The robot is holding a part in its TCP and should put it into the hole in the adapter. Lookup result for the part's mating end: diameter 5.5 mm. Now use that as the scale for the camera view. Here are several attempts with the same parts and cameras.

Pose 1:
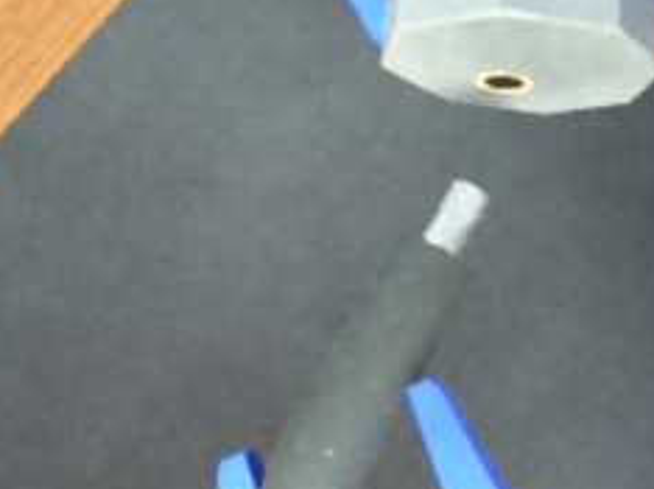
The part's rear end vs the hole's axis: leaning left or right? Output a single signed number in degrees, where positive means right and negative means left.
-25

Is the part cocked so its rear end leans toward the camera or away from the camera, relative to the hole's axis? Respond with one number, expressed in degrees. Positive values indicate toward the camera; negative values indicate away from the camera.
+4

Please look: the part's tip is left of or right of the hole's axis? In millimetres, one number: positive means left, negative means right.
+3
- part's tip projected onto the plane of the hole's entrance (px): (480, 72)
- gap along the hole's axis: 16 mm

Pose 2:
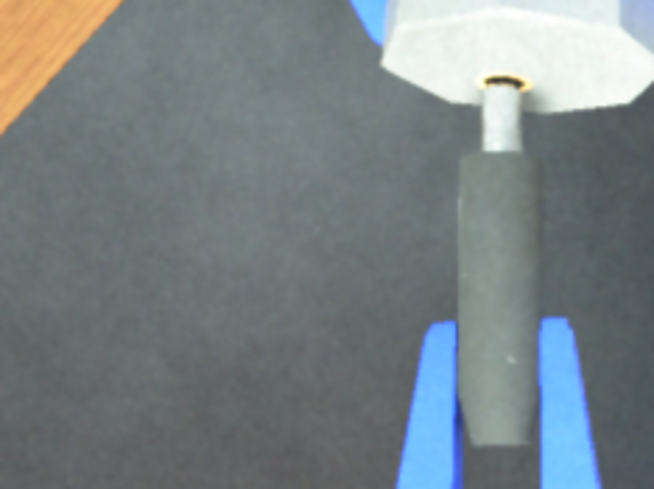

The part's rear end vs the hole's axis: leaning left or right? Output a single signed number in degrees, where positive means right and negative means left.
+2

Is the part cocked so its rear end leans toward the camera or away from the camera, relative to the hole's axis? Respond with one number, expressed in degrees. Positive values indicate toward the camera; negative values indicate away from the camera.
+1

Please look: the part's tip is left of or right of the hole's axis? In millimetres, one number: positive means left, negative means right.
0
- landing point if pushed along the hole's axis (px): (502, 78)
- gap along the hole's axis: 1 mm

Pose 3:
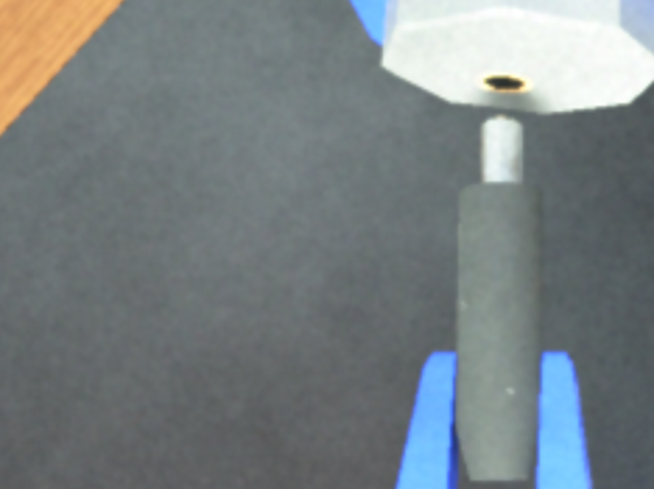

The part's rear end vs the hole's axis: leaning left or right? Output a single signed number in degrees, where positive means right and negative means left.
+2

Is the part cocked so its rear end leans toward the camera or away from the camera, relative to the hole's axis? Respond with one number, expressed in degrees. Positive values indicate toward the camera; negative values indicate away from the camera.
+5

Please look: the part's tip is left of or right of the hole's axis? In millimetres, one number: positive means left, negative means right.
0
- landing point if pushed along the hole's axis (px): (504, 82)
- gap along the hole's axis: 6 mm

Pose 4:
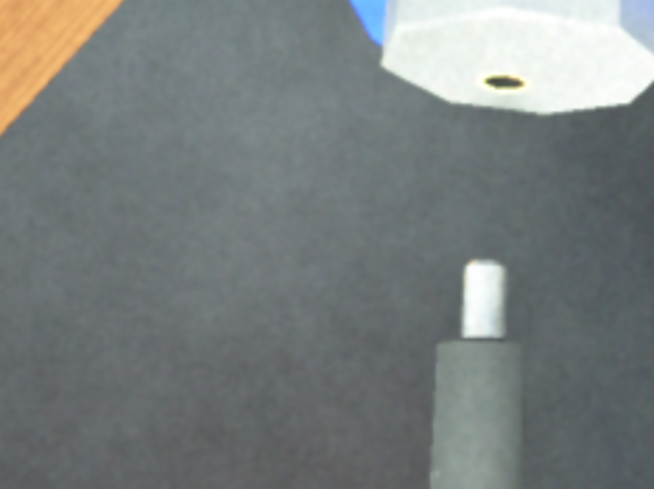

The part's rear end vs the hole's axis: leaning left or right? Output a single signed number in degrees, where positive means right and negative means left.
0

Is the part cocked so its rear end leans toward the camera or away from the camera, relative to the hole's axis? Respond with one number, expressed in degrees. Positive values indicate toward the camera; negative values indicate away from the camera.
0

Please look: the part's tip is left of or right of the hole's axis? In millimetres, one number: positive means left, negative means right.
+1
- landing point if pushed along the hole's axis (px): (495, 65)
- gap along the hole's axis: 27 mm

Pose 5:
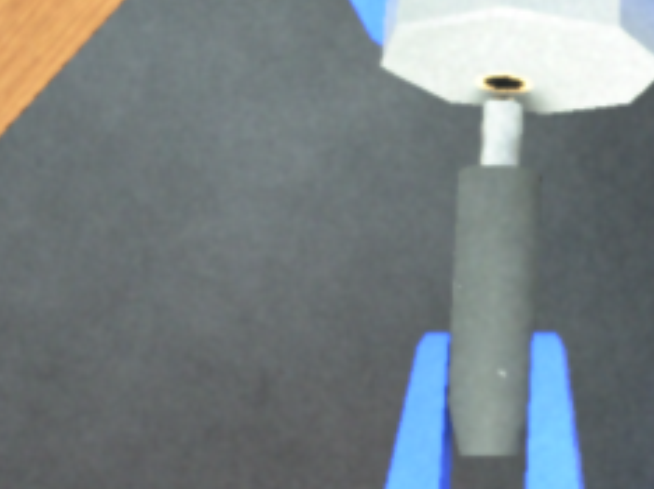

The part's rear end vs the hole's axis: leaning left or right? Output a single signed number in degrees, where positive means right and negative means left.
0

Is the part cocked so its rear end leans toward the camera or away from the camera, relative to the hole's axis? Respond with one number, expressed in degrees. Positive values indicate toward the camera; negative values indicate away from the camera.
0

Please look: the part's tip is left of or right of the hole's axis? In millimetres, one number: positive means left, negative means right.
0
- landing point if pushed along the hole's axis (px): (504, 82)
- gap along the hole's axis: 3 mm

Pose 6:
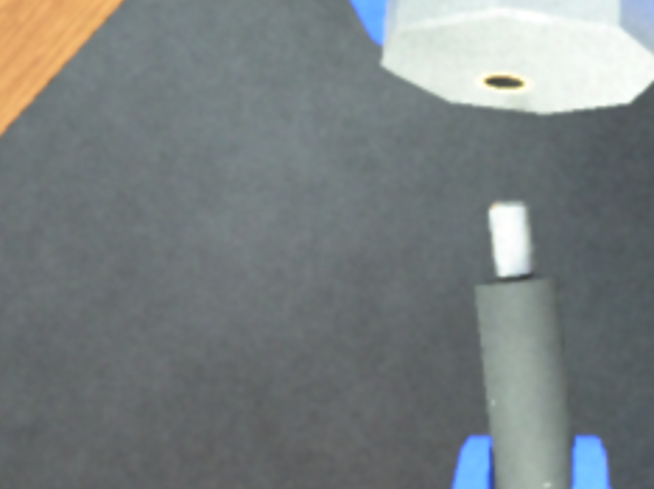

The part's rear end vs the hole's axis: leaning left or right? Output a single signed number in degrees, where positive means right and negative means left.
+8

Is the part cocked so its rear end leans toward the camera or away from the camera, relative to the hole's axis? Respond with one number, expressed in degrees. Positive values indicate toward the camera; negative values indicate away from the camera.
-13

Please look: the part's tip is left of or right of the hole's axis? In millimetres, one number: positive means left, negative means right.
-1
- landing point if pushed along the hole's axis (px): (513, 82)
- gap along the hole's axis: 18 mm
